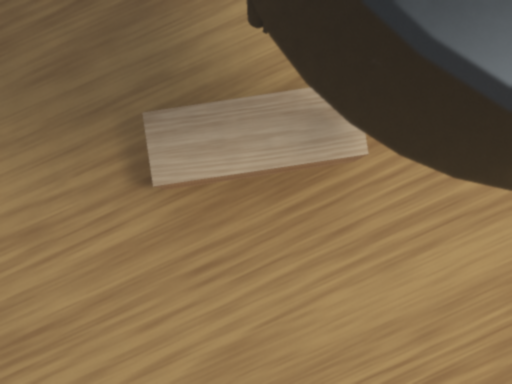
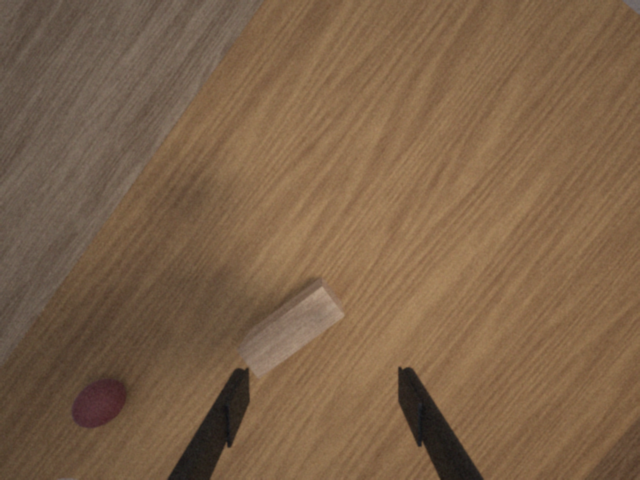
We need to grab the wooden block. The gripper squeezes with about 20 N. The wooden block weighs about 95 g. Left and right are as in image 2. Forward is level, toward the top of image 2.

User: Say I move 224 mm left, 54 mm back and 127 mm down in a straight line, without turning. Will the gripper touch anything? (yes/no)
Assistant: no
